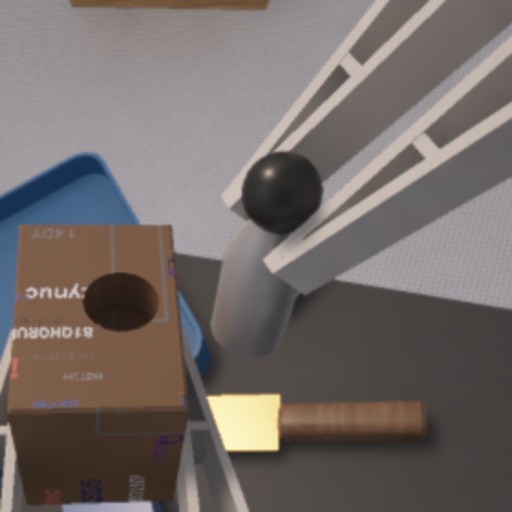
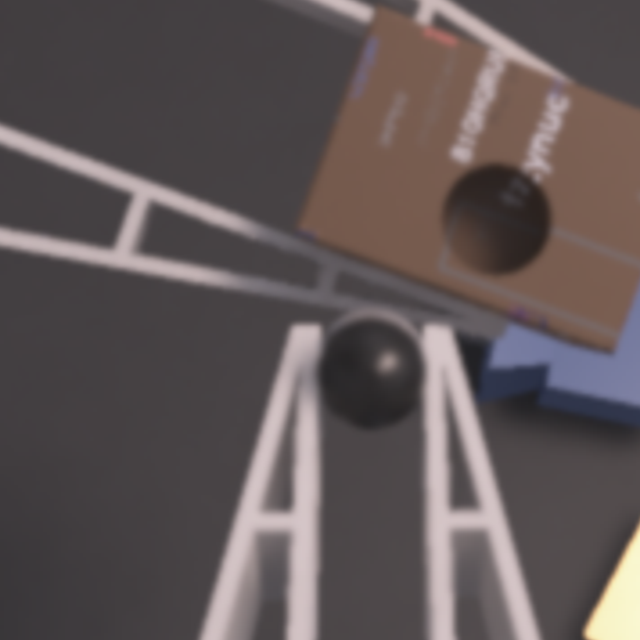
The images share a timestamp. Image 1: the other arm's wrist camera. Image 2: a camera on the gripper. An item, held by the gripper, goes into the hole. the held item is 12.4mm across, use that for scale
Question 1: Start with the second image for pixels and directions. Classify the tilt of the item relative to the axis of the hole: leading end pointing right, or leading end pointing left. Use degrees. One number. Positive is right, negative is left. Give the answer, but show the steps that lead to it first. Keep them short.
Leading end at x=371, y=360
30 mm back along its center line: x=371, y=373
If it were straight, that would be at x=371, y=373
The difference has a component of 0.0 px right
At about 10.11 px/mm, that's 0.0 / 10.11 = 0.0 mm
Its rear end leans asin(0.0 / 30) = 0° that way
Answer: 0
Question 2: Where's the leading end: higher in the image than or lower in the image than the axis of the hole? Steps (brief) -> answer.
Leading end at x=371, y=360, hole at x=496, y=219
Gap along the axis ≈ 2.4 mm
Pushed straight in, it lands at x=371, y=359
Its miss has a component of 140.3 px down in the image
Scale that way ≈ 8.3 px/mm
Offset = 140.3 / 8.3 = 16.9 mm
Answer: Lower
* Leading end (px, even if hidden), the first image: x=246, y=329
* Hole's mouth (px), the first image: x=121, y=301
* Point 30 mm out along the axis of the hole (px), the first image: x=124, y=168
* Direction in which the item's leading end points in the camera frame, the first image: [-0.06, 0.57, 0.82]
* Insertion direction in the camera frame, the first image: [-0.06, 0.57, 0.82]
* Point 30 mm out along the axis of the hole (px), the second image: x=522, y=203
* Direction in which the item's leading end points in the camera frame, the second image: [-0.10, -0.07, 0.99]
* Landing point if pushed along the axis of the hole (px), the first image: x=244, y=337
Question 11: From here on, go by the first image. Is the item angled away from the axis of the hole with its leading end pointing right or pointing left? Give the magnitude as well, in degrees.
0°
